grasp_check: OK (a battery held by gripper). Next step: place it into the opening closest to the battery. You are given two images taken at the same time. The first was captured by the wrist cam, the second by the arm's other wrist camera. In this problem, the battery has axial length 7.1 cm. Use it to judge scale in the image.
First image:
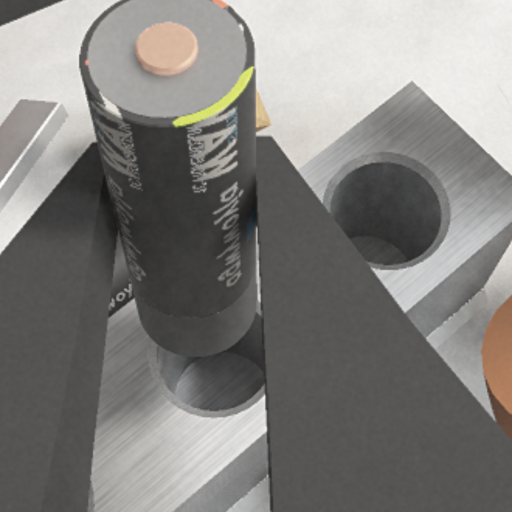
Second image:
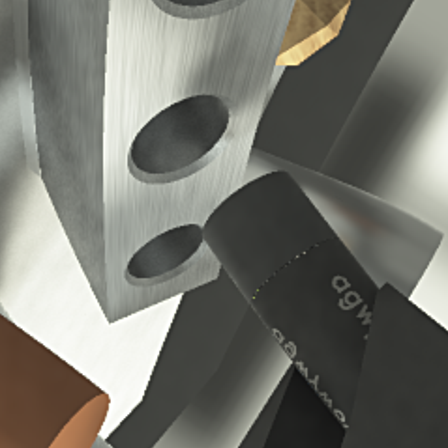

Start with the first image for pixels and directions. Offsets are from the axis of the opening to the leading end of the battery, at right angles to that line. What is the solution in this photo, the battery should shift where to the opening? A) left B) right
B
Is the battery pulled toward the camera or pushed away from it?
pushed
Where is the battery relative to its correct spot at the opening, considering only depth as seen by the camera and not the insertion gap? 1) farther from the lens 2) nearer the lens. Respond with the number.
1
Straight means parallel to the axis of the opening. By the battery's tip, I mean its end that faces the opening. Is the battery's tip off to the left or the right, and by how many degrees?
The left, 2°
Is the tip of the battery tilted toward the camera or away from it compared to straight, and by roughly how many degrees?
Toward the camera, 7°
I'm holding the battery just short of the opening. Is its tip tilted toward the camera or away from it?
Toward the camera.
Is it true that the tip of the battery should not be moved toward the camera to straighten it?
Yes
